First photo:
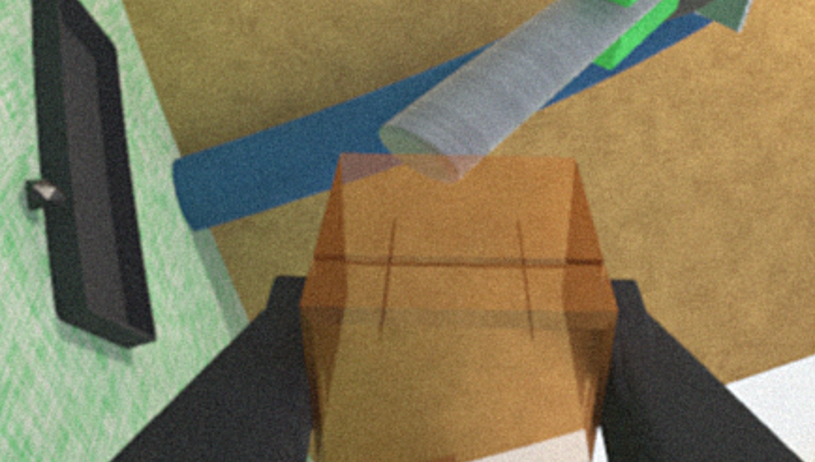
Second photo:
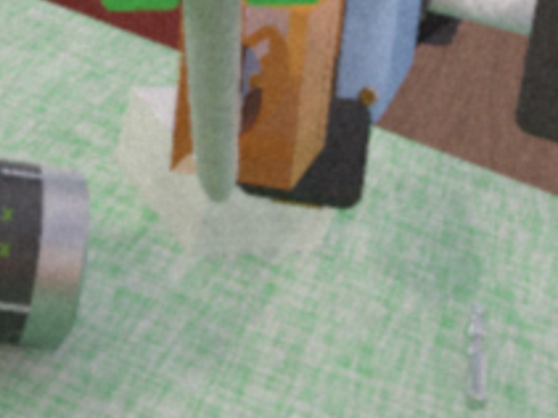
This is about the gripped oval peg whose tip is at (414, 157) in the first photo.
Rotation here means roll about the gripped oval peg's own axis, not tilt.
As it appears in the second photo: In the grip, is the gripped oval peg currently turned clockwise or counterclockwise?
counterclockwise
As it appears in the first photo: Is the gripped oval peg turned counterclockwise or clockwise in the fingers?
clockwise
